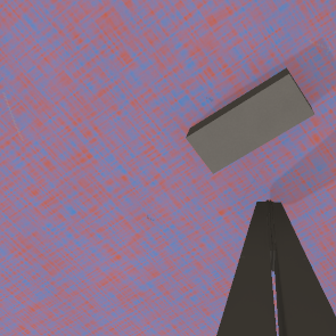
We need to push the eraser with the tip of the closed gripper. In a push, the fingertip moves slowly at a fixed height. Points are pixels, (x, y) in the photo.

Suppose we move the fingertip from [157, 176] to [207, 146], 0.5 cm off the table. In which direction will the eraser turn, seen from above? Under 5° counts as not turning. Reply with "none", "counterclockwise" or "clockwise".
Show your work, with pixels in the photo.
In the photo, it goes mostly right.
The center of mass is at [249, 121].
The push's line passes through the center of mass.
Pushing right, through the center of mass, slides it with almost no turn.
Answer: none
